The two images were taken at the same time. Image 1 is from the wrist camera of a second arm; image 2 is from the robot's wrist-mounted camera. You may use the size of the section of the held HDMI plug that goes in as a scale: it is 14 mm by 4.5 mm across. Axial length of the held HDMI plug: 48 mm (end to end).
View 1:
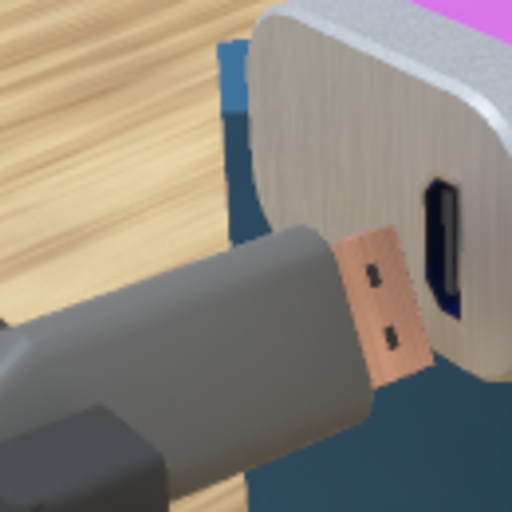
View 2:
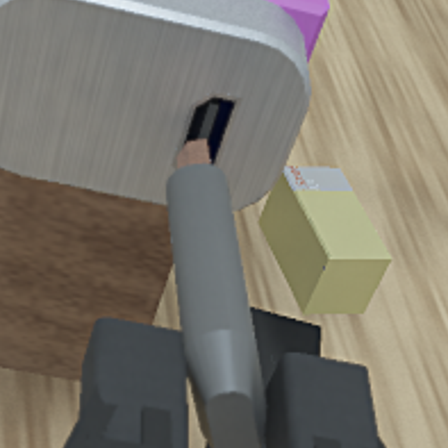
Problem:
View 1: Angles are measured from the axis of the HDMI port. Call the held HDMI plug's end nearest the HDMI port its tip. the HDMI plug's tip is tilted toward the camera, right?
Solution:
no

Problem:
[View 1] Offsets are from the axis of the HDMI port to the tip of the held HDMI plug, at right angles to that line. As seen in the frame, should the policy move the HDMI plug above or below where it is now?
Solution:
Above

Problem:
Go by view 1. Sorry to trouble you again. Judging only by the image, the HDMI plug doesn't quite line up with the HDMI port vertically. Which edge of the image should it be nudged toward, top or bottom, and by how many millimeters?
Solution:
Top, 3.0 mm

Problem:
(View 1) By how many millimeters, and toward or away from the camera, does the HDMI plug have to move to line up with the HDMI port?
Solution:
2.0 mm toward the camera.

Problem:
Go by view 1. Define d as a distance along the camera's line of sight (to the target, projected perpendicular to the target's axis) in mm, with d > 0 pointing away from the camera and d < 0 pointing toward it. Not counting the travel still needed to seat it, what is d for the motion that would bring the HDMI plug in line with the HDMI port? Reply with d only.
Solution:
-2.0

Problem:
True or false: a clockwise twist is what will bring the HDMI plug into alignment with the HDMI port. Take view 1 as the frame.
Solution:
True
